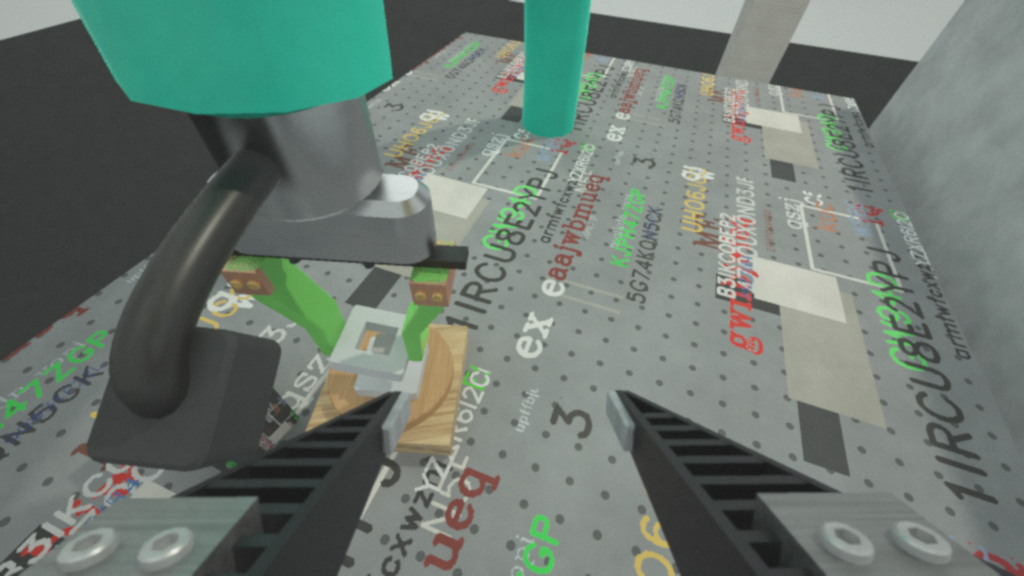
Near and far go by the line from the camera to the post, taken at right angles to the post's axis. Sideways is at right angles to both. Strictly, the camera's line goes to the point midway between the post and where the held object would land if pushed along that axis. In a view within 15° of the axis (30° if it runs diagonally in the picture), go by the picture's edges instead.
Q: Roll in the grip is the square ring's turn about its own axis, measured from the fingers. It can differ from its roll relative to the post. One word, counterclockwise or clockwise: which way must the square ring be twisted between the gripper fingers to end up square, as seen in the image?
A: counterclockwise

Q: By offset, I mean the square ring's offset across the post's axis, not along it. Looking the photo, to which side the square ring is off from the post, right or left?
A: Left

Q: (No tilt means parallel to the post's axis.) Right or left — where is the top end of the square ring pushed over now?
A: It is pushed over to the right.

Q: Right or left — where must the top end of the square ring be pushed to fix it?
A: It must be pushed to the left.

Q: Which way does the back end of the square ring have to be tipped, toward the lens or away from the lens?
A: Away from the lens

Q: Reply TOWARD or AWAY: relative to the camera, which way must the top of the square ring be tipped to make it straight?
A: AWAY

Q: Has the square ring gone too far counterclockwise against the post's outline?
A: No

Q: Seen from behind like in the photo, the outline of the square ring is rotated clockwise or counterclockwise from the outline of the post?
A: clockwise

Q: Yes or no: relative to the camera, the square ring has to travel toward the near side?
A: No
